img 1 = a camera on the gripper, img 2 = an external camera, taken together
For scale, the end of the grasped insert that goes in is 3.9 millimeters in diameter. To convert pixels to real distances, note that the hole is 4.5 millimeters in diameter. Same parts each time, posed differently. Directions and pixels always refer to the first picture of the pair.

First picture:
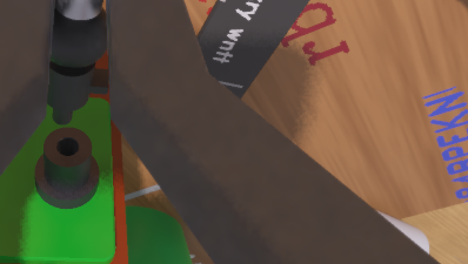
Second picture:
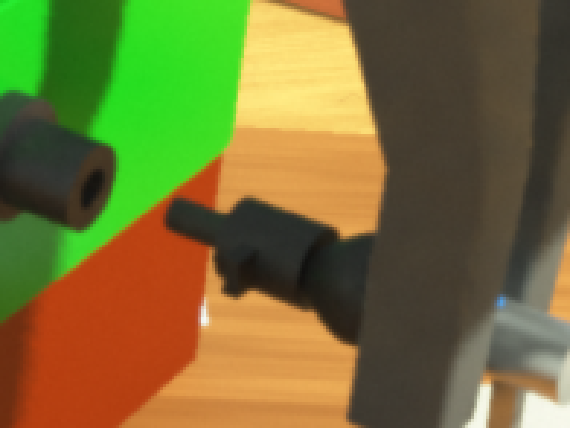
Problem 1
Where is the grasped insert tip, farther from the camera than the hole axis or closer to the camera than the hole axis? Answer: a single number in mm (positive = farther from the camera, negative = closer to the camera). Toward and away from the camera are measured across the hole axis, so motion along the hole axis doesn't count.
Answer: 0.1
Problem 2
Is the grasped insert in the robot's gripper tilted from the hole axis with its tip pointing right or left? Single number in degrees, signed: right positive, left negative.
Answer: -4
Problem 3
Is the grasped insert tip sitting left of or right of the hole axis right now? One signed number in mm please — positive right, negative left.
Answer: -1.3
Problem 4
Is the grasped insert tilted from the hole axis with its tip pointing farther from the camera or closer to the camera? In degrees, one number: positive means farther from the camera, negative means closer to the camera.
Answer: 3
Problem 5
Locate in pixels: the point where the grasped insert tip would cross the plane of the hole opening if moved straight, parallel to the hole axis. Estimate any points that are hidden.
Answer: [61, 145]

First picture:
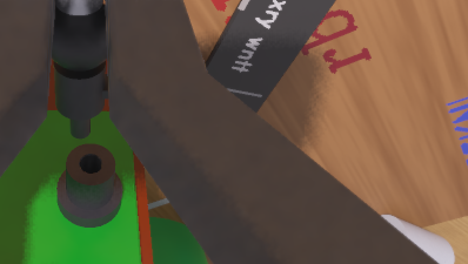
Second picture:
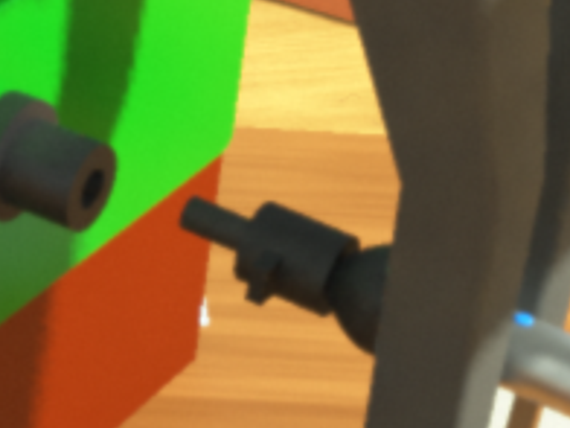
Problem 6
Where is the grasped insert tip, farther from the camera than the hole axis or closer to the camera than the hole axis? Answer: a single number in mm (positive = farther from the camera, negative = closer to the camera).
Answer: -0.1
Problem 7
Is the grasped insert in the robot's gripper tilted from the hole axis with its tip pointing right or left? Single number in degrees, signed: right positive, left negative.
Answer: 1
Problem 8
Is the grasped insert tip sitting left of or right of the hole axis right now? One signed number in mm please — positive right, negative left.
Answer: -2.3
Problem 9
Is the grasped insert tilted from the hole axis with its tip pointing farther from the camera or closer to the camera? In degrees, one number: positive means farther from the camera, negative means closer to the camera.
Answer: -3
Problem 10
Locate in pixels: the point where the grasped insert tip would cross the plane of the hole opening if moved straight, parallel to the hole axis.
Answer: [79, 163]

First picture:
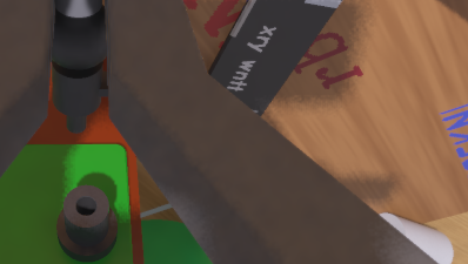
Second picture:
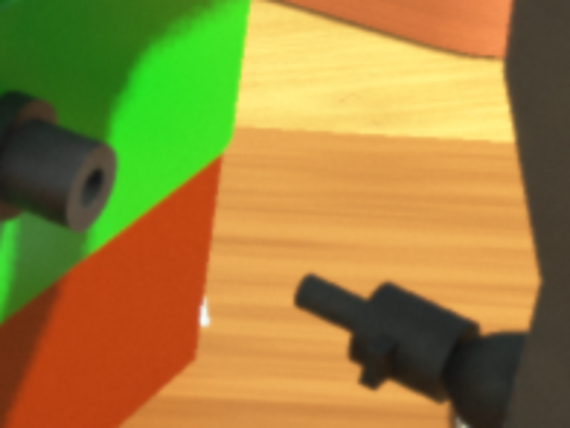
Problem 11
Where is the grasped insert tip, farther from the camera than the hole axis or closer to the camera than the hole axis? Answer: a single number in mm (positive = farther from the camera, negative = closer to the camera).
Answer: 3.2
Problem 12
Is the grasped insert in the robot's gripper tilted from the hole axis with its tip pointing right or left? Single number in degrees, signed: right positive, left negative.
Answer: -3
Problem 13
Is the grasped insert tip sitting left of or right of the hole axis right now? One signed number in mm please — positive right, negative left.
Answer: -1.2
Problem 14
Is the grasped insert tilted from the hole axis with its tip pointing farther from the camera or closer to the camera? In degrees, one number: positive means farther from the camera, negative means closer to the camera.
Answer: -3
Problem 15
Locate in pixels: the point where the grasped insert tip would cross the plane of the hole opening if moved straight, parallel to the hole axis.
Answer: [80, 192]

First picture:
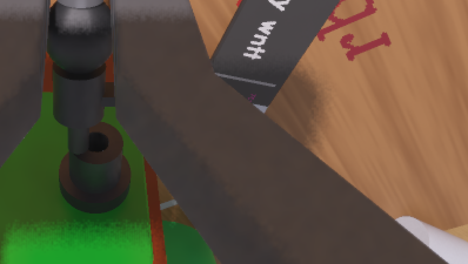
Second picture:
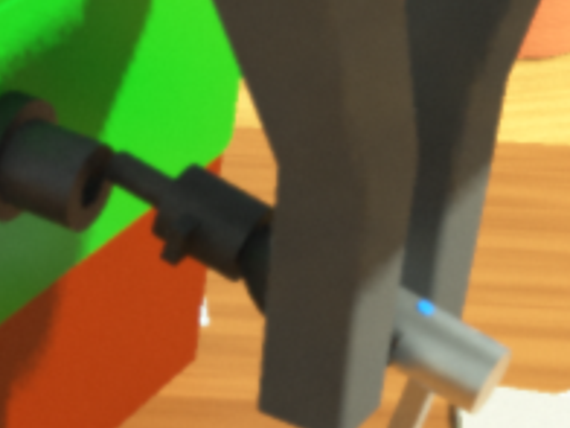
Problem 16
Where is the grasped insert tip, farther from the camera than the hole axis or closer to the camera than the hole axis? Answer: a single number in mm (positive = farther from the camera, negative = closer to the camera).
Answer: -1.7
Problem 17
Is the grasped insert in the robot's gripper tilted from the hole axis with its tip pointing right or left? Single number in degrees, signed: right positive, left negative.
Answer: 0
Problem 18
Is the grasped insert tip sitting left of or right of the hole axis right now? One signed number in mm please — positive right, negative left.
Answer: -3.3
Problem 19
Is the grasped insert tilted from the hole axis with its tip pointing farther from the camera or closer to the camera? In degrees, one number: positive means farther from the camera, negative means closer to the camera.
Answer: -10
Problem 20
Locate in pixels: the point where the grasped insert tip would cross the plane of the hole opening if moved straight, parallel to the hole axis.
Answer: [78, 148]

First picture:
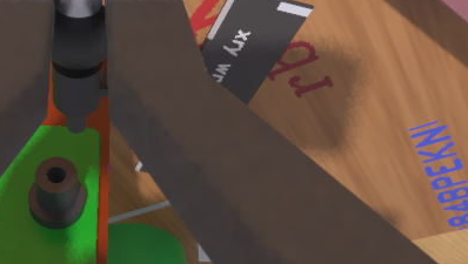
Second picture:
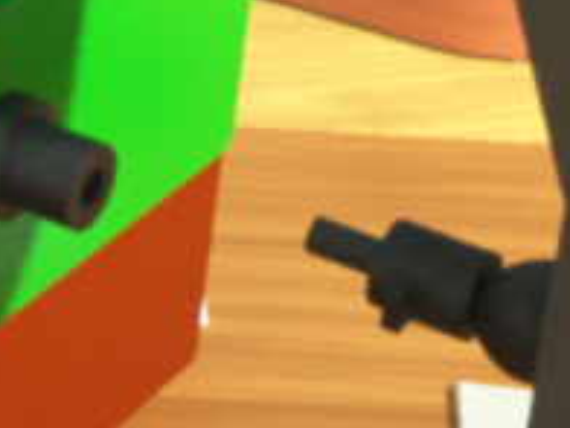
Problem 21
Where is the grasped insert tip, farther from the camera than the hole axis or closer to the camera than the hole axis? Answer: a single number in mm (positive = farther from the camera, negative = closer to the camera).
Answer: -8.1
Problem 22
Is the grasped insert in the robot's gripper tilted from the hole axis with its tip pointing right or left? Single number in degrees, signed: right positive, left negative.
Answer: 0
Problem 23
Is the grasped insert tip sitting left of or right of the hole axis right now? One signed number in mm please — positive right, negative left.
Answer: 4.3
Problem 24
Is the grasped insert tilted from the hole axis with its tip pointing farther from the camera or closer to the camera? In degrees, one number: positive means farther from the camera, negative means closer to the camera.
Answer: 0
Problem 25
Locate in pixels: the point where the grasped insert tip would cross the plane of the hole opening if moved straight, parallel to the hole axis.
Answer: [75, 204]

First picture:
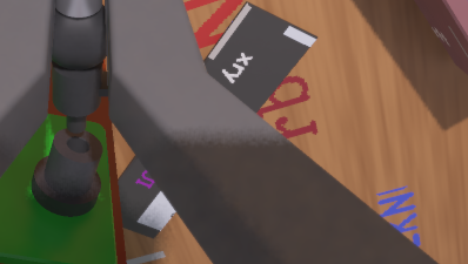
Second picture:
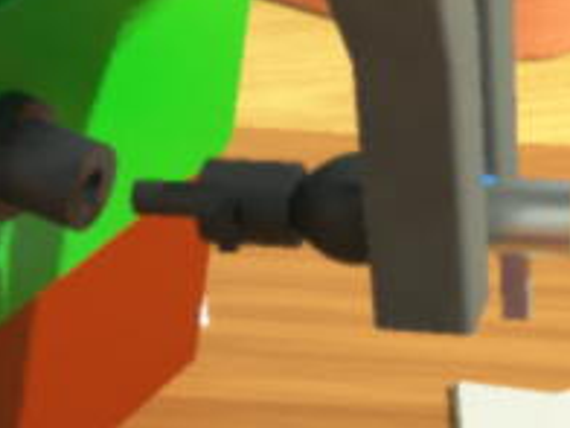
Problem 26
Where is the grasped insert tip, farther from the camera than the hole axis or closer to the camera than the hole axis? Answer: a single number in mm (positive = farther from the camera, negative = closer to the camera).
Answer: -0.3
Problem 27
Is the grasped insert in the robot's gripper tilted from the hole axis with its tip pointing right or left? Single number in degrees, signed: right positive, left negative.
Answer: 10
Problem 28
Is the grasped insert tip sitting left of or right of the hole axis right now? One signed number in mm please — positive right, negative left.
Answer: -1.5
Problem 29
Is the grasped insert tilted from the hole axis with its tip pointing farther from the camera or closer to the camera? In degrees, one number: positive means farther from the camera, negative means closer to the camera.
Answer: 15
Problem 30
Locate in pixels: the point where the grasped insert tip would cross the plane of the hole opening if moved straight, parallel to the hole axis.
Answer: [71, 143]
